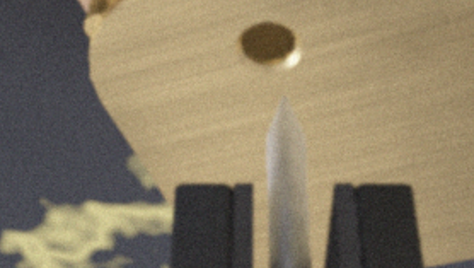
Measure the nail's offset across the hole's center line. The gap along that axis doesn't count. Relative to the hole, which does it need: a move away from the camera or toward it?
toward
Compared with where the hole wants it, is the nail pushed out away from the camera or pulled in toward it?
Pushed out
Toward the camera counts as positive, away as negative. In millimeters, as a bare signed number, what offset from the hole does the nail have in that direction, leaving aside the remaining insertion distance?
-1
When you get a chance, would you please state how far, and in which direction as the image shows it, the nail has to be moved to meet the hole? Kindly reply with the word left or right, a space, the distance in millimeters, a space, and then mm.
left 2 mm
